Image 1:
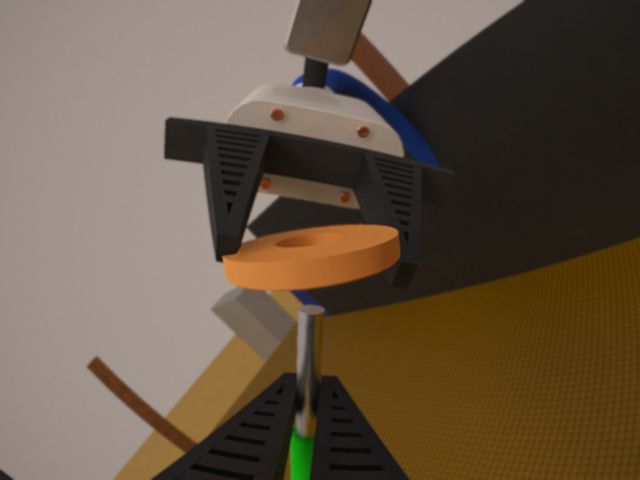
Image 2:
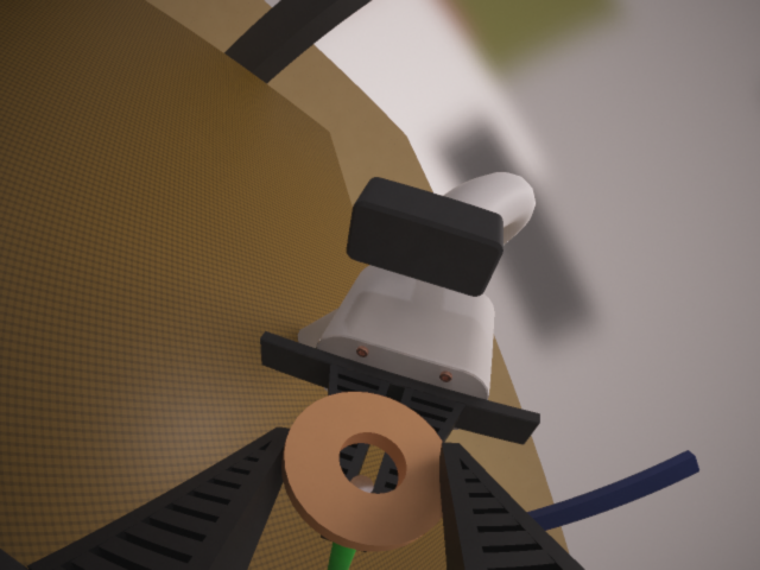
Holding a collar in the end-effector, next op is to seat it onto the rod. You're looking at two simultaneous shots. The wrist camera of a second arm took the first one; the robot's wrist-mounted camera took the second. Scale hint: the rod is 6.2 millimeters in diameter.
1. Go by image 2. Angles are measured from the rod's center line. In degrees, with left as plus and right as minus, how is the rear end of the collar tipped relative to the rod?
-9.8°
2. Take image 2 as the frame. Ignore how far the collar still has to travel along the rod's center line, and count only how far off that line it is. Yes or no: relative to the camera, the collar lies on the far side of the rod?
No
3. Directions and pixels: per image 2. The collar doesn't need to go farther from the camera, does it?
Yes, it does.
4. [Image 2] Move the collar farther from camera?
Yes
